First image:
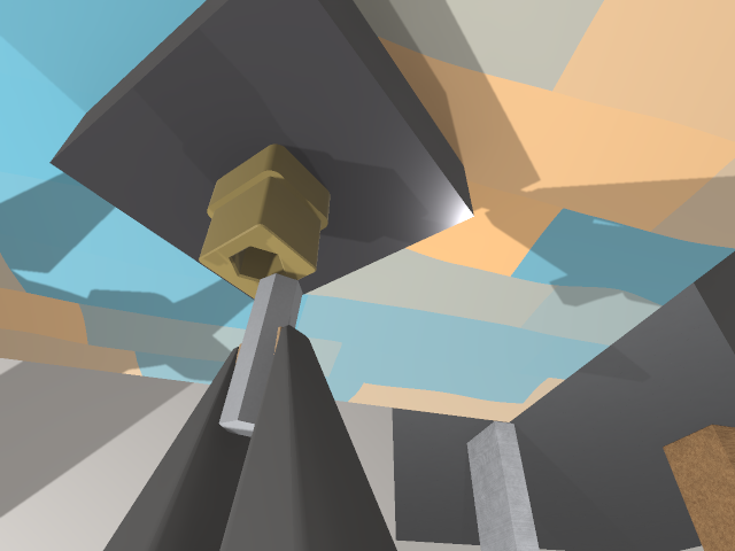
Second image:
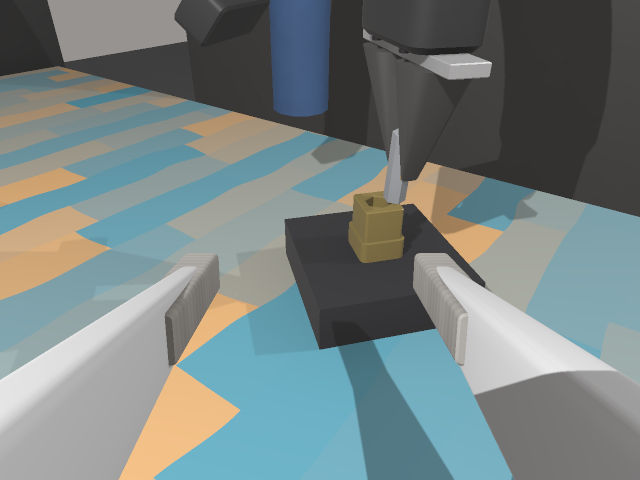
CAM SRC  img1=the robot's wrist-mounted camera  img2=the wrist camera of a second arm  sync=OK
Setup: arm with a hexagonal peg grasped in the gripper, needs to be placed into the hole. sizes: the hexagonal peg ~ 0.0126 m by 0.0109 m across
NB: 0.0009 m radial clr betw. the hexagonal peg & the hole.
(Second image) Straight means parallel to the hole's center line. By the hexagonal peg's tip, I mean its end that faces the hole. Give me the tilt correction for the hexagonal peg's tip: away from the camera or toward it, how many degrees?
Toward the camera, 6°
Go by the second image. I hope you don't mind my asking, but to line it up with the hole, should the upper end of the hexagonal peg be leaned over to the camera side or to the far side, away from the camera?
Far side
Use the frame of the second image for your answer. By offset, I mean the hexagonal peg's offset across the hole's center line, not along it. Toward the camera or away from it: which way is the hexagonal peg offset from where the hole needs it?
Away
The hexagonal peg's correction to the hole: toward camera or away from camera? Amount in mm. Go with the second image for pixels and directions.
Toward camera, 3.7 mm.
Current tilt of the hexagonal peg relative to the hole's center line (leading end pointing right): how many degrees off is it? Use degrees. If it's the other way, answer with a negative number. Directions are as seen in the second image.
-3
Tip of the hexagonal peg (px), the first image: (281, 286)
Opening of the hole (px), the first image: (258, 265)
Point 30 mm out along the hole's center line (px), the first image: (237, 363)
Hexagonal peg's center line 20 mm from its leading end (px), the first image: (265, 349)
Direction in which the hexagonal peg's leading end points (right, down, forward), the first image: [0.09, -0.80, 0.59]
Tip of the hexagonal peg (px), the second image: (394, 198)
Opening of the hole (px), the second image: (378, 201)
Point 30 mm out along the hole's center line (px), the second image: (382, 151)
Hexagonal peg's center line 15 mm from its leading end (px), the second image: (397, 175)
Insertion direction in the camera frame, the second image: [0.00, 0.85, 0.52]
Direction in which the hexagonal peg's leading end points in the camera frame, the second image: [-0.03, 0.79, 0.61]
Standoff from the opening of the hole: 0.9 mm
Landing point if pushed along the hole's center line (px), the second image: (394, 199)
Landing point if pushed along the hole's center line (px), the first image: (282, 283)
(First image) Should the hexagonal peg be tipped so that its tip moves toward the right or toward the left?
Its tip should move toward the left.
